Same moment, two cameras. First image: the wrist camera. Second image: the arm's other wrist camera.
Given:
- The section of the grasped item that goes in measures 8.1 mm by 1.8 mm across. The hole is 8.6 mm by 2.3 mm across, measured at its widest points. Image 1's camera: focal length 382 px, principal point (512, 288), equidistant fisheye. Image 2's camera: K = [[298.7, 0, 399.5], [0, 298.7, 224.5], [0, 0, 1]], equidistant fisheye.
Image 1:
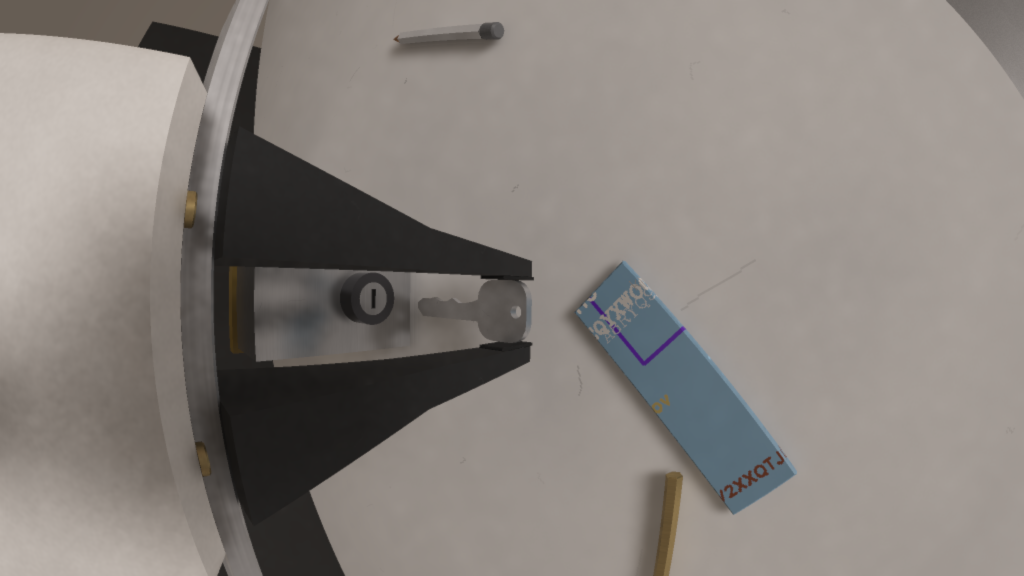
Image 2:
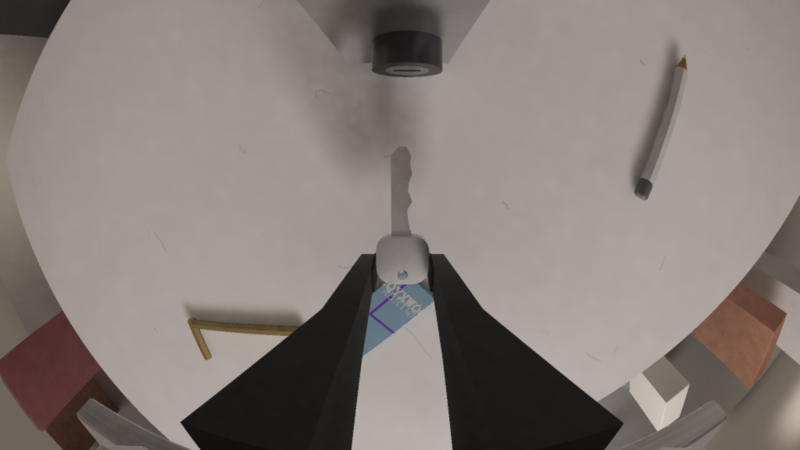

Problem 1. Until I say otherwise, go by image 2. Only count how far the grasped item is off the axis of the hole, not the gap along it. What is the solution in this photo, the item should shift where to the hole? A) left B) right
B
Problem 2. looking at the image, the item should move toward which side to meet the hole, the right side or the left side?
the right side
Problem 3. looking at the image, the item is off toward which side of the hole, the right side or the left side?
the left side
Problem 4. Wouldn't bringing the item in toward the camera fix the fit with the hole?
Yes
